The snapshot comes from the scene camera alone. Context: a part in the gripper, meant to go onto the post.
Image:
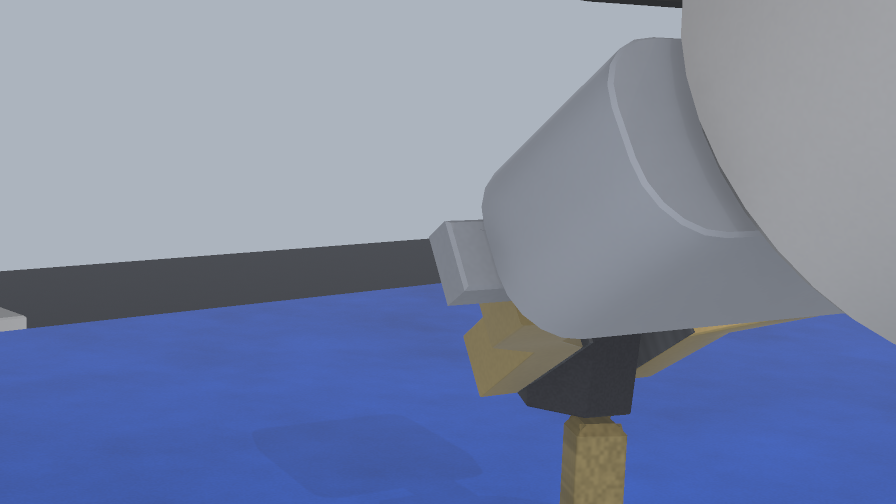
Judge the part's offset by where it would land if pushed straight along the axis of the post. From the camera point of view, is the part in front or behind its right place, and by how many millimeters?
In front, 1 mm
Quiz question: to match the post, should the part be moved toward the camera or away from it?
Away from it
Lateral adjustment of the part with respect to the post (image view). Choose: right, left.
Right
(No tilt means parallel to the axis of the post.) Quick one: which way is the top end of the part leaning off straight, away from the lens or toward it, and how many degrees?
Away from the lens, 2°
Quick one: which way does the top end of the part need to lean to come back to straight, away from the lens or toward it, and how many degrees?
Toward the lens, 2°
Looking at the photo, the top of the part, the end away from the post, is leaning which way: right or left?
right
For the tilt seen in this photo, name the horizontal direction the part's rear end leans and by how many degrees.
Right, 4°
